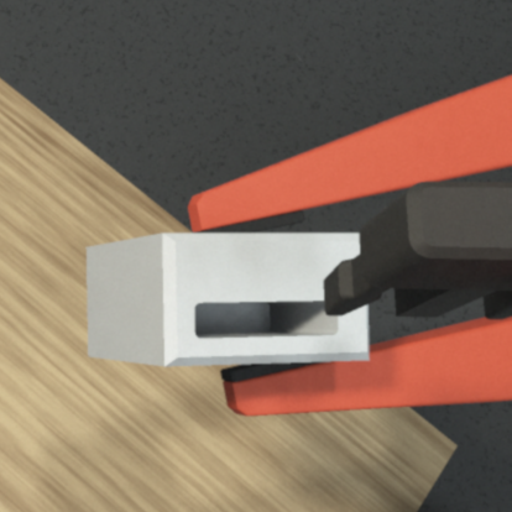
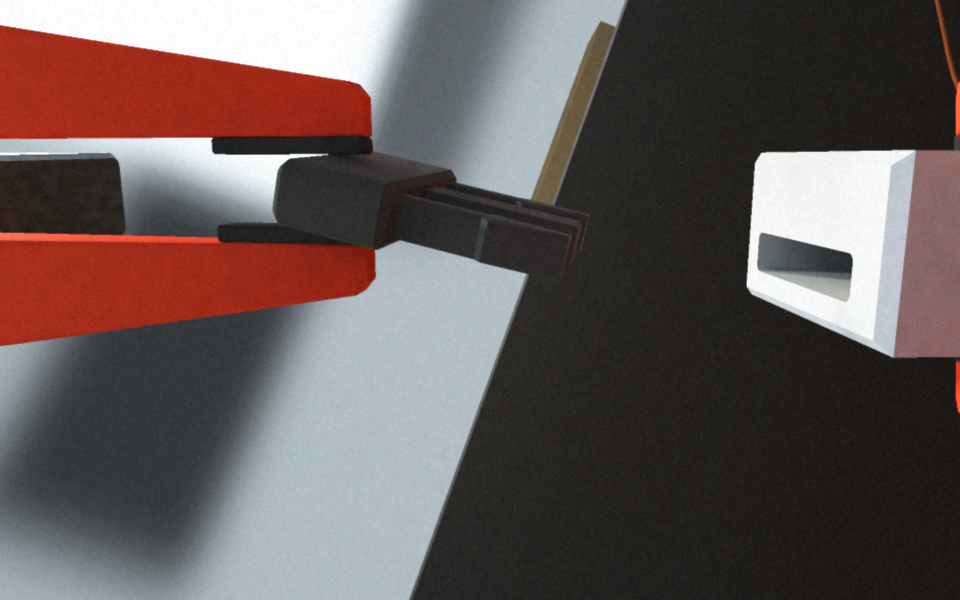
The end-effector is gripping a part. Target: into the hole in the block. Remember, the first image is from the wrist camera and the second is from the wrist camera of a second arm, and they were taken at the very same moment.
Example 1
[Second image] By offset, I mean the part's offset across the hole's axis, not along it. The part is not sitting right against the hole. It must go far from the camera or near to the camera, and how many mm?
Far from the camera, by 3 mm.
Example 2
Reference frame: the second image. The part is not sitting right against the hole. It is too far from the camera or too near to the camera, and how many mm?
Too near to the camera, by 3 mm.
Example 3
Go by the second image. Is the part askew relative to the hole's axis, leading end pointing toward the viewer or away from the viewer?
toward
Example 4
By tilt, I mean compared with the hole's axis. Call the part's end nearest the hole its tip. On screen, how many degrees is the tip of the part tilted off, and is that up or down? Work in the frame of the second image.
14.5°, down
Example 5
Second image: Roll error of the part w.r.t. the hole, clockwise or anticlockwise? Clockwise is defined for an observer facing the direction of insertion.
clockwise
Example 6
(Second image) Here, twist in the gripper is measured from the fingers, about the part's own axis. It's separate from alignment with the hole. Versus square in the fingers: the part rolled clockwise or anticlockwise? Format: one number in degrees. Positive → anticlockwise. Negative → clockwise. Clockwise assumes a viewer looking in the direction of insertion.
-2.3
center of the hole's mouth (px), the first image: (267, 319)
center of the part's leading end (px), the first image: (413, 298)
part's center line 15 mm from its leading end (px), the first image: (465, 271)
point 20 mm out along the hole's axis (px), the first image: (340, 320)
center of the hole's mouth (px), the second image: (798, 263)
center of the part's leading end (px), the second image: (575, 244)
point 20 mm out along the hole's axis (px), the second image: (658, 264)
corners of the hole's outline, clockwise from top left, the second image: (759, 231), (854, 253), (849, 304), (756, 270)
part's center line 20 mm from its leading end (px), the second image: (436, 209)
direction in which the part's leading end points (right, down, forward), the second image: [0.95, 0.26, -0.18]
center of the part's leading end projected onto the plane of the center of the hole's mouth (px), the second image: (810, 243)
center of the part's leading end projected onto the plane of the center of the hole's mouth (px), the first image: (282, 301)
